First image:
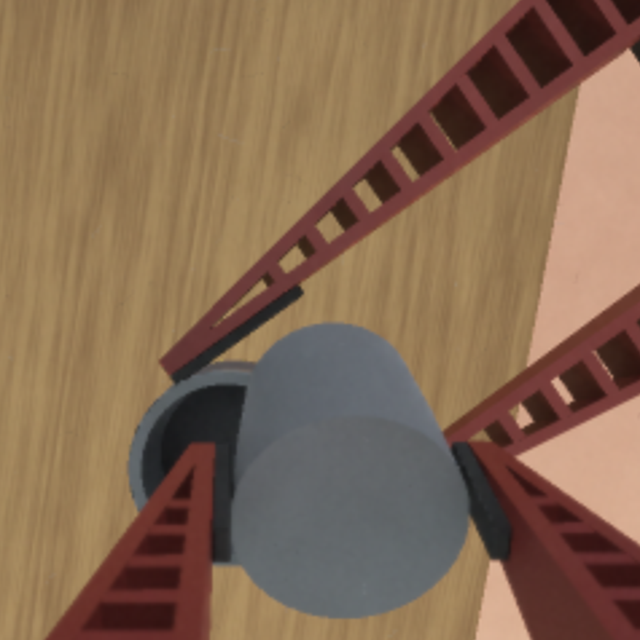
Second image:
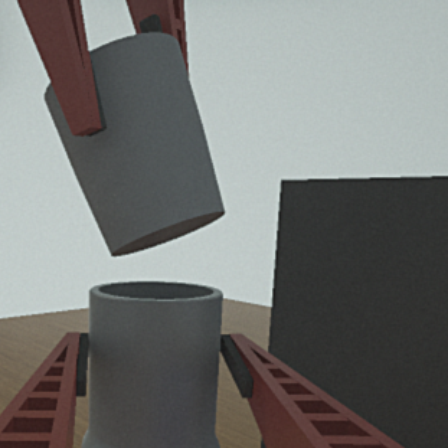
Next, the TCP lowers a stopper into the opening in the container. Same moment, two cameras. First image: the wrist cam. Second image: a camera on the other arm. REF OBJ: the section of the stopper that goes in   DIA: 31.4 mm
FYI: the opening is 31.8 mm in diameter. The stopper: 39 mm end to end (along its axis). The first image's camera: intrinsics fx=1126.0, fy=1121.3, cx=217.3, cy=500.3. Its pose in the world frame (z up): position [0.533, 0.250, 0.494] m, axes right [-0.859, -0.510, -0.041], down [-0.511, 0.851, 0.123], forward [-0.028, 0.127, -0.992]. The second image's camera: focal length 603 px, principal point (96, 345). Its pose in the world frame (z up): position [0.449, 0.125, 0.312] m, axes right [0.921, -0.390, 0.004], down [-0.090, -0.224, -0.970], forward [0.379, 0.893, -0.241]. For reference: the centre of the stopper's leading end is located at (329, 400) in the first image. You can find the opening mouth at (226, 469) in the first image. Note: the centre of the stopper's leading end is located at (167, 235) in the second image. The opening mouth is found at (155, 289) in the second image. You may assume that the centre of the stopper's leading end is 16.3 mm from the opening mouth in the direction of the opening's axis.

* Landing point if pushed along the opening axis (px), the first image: (324, 397)
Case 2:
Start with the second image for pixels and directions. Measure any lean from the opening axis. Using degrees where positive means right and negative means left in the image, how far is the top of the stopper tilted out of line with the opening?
-21°
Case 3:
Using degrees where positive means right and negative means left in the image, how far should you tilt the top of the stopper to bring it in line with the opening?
21°
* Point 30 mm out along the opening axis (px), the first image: (219, 487)
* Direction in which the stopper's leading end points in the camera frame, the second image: [0.33, 0.94, 0.01]
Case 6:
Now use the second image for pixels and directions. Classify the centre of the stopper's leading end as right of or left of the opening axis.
Right
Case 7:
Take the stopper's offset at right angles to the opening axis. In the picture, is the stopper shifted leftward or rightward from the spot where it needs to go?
It's shifted rightward.
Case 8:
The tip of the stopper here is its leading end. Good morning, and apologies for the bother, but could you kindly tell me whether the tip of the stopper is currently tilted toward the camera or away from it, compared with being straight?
Toward
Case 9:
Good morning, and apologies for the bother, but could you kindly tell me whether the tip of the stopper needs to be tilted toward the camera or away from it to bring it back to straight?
Away
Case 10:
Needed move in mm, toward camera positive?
-22.2 mm
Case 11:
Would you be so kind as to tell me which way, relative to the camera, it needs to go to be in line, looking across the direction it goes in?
Away from the camera
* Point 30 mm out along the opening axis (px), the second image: (159, 177)
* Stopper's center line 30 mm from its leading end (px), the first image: (343, 489)
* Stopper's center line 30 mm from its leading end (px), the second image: (124, 113)
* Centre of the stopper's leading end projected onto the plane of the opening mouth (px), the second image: (165, 303)
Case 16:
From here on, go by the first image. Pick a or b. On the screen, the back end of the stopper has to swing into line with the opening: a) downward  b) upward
b
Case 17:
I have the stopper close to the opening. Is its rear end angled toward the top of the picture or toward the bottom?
Bottom
